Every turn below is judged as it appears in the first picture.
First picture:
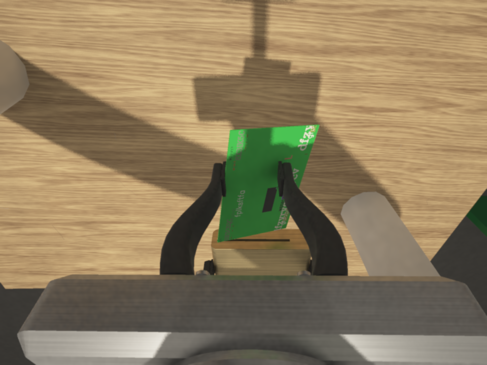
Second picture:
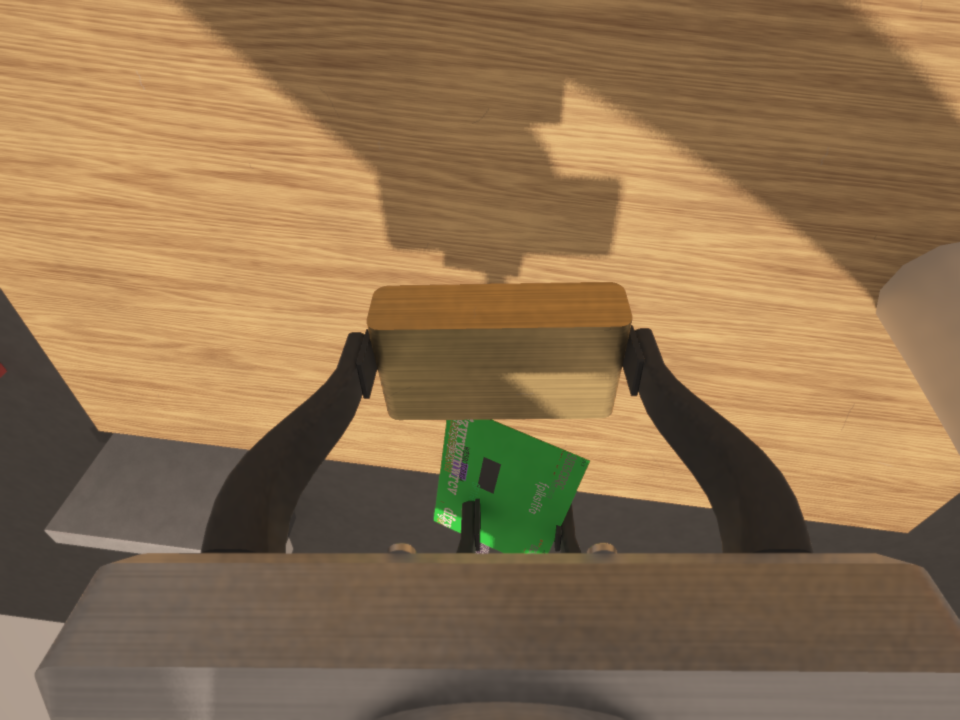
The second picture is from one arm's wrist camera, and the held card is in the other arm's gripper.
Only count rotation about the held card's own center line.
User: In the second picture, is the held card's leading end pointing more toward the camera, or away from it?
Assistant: toward
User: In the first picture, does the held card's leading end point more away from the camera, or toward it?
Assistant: away
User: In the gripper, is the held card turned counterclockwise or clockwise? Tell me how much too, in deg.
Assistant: counterclockwise, 23°
